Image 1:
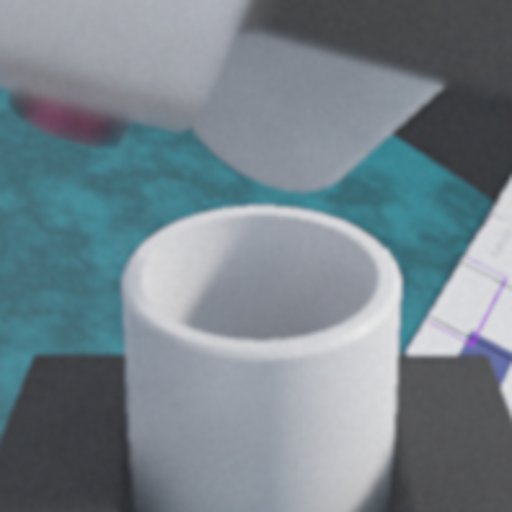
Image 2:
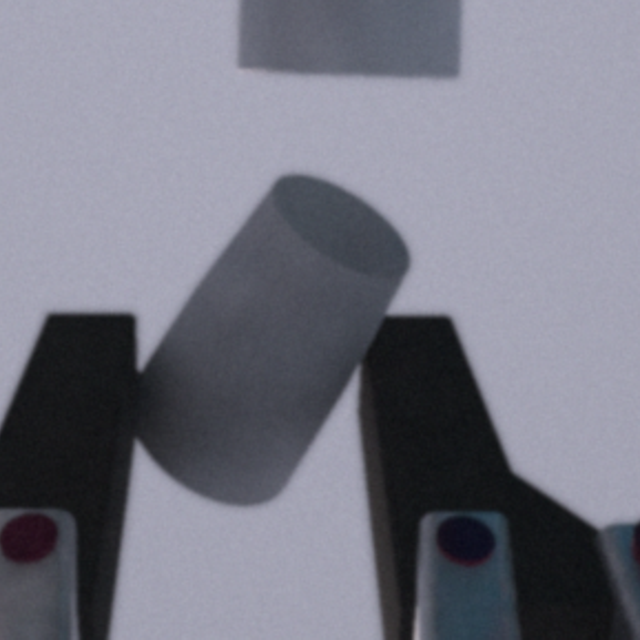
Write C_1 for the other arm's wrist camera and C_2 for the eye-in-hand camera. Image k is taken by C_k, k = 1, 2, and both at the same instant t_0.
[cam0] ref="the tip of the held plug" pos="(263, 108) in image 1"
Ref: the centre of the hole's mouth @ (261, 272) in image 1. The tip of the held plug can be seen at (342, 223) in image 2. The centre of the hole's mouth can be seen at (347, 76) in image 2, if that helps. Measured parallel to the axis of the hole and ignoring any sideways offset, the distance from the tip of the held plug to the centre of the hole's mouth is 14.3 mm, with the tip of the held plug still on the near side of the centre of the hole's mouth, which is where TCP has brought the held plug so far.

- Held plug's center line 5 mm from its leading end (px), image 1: (297, 64)
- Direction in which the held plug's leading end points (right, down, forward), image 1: [-0.50, 0.66, 0.56]
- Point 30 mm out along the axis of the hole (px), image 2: (337, 388)
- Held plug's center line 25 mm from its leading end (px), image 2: (224, 409)
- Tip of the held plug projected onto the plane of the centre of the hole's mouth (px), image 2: (346, 76)
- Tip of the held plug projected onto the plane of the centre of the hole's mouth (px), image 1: (262, 272)
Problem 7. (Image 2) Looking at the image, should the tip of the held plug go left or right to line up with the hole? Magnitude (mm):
0 mm
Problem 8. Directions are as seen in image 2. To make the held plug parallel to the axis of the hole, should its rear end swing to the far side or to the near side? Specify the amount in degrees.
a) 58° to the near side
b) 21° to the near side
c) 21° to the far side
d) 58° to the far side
b
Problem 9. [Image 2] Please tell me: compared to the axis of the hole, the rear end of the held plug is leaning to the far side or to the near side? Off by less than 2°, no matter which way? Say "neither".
Far side
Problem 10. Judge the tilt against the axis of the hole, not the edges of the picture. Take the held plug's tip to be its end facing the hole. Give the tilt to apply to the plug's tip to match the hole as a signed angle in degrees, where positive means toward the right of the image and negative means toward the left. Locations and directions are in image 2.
-28°
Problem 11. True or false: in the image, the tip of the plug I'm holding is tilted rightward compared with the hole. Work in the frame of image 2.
True
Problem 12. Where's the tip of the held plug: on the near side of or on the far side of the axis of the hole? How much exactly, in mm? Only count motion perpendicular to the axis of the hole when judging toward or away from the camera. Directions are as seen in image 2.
0 mm
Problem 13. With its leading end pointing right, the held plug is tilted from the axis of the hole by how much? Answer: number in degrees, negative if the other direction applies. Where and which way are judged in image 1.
-30
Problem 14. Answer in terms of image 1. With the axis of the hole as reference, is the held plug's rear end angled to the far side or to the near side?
Near side
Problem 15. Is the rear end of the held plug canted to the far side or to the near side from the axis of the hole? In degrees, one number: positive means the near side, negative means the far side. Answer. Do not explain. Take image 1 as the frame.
18
